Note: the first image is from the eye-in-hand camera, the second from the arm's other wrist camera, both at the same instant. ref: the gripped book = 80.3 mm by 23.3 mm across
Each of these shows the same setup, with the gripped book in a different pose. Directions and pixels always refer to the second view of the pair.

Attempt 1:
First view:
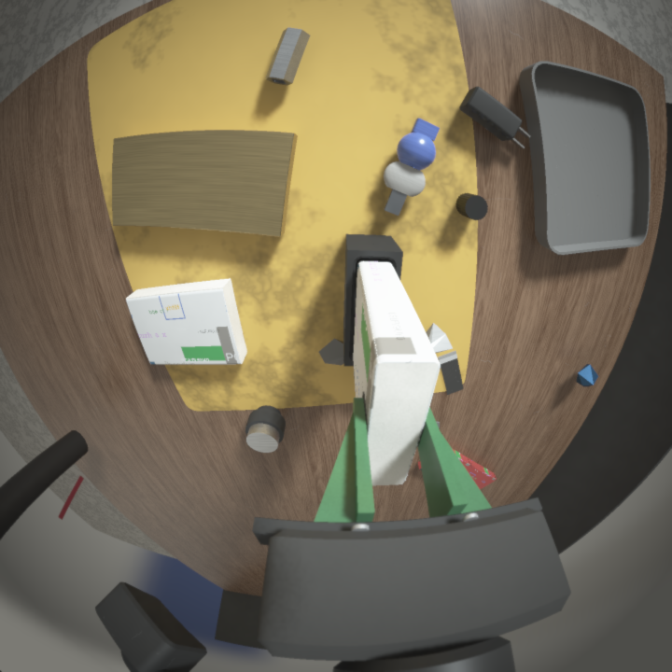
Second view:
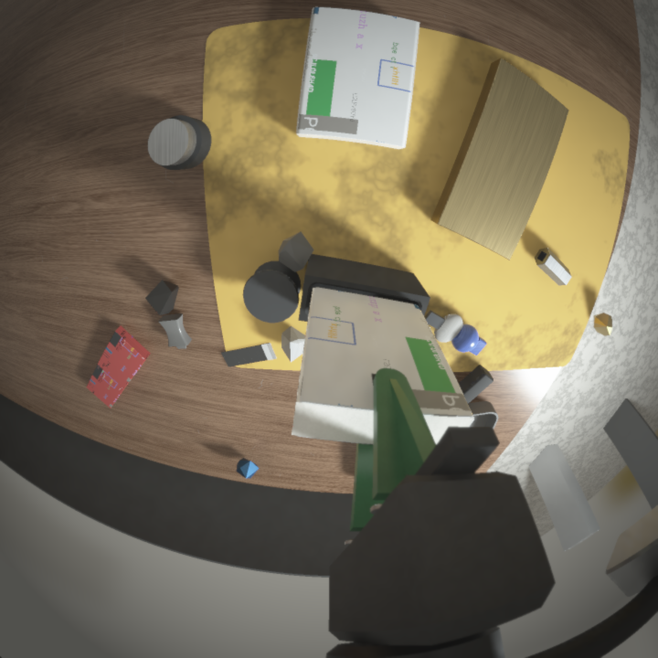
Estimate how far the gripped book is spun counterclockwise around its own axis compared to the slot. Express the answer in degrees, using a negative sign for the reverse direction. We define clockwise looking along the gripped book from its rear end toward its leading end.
0
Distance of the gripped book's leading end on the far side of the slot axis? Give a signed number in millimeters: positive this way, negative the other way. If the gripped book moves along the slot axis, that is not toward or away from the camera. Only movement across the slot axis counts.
0
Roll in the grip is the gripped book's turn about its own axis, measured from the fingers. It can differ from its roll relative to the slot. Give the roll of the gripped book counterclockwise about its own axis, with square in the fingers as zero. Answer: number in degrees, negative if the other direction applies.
0
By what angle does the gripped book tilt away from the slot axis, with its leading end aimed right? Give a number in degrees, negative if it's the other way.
0

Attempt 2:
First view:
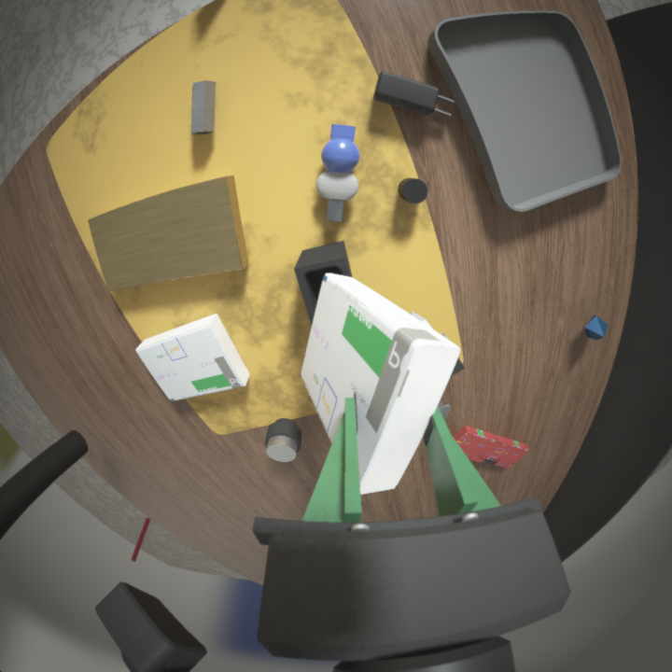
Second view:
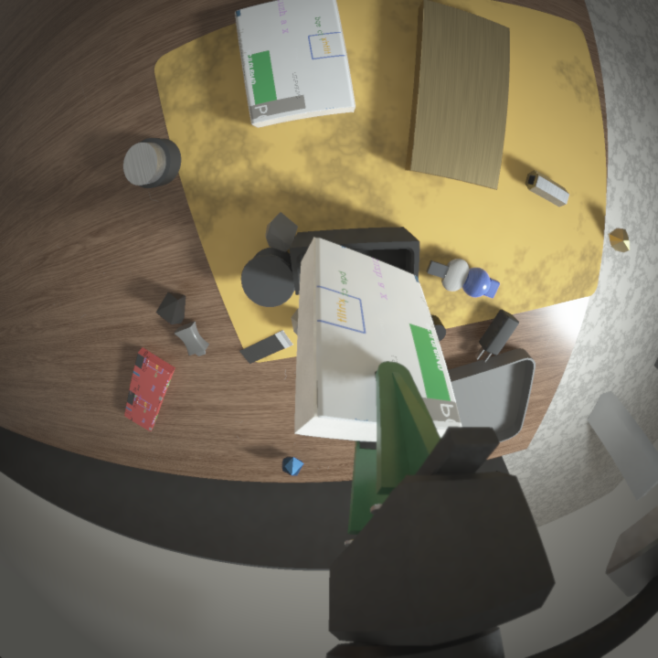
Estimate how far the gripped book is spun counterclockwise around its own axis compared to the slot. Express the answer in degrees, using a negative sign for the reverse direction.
-29
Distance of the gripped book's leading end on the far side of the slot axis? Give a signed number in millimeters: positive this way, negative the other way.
-4
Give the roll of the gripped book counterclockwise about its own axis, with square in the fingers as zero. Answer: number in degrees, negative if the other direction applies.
-14

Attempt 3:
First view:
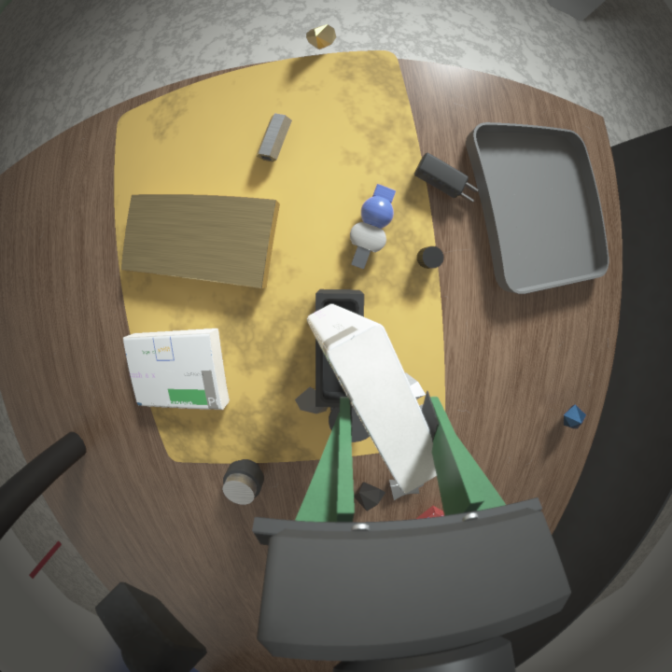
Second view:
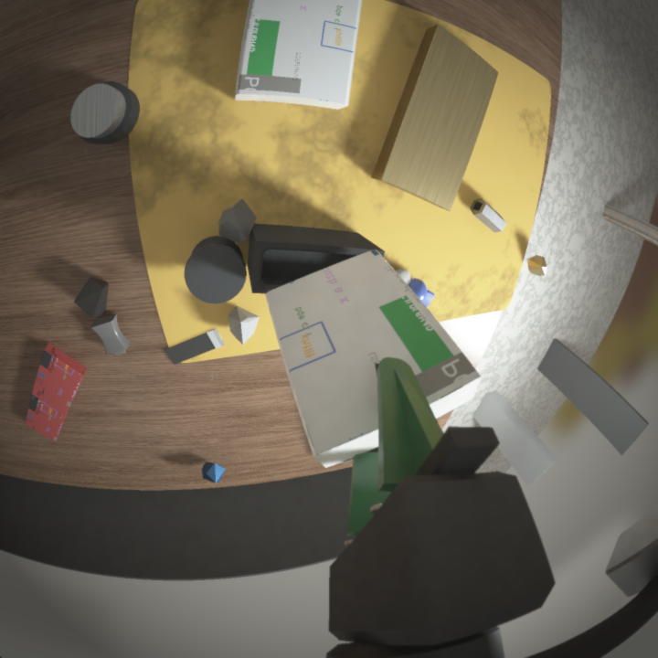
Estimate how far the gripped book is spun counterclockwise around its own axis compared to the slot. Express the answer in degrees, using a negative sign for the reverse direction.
28
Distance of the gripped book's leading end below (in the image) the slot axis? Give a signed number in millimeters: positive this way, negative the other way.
4
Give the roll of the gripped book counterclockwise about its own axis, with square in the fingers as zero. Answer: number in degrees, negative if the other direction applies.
28
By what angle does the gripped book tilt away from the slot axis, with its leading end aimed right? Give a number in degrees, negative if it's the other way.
-1

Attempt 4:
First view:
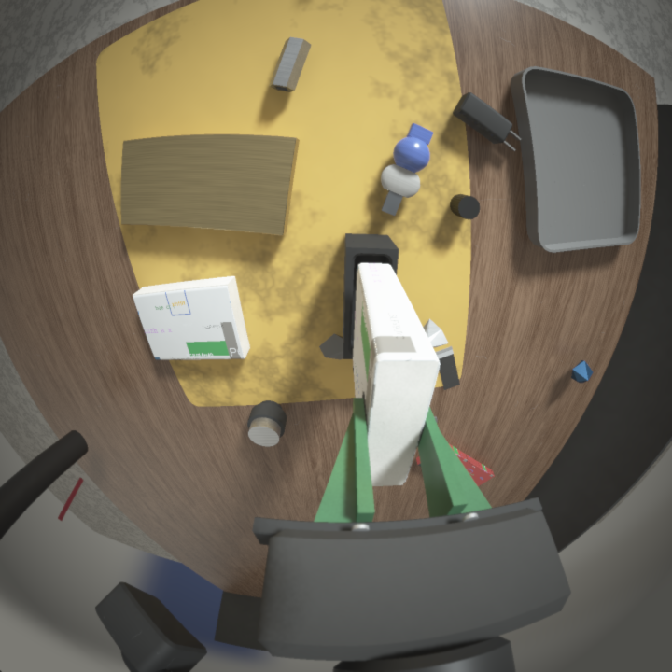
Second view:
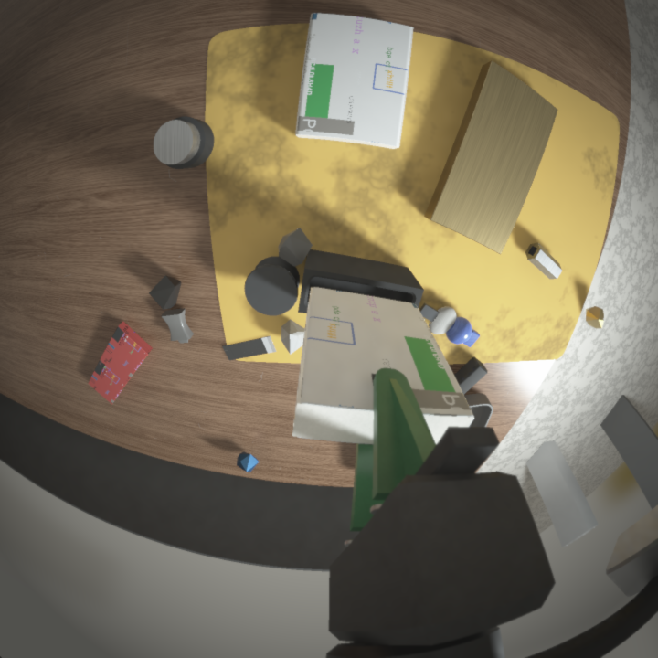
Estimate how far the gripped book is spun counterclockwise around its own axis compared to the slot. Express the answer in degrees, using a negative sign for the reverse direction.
0
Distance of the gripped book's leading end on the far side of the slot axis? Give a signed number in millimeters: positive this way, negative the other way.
0
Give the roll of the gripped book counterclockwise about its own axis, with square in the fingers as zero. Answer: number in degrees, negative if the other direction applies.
0
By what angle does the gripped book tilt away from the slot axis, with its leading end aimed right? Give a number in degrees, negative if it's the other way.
0
